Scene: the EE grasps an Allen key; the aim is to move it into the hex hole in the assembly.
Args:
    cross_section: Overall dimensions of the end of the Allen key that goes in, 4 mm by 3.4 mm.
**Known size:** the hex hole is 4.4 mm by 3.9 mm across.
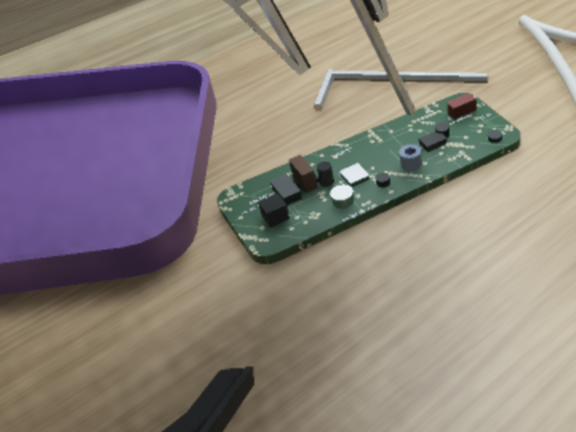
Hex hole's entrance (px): [410, 151]
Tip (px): [411, 111]
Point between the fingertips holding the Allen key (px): [341, 41]
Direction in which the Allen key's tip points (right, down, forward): [0.28, 0.68, 0.68]
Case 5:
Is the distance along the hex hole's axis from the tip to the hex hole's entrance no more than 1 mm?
No
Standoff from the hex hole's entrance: 11.3 mm
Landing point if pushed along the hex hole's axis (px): [414, 138]
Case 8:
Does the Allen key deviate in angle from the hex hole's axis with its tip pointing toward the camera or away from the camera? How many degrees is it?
Away, 3.4°
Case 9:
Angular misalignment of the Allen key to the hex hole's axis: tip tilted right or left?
Right
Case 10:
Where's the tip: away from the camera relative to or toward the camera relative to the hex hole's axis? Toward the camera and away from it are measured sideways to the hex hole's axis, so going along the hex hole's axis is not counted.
Away
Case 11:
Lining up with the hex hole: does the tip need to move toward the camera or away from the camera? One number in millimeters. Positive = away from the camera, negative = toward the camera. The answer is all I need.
-7.3
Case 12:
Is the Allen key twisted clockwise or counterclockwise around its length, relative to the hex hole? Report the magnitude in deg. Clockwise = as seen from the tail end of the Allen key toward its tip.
Hard to tell from this view: probably between 15.0° clockwise and 38.0° counterclockwise. I'd look again from closer, or from another side.
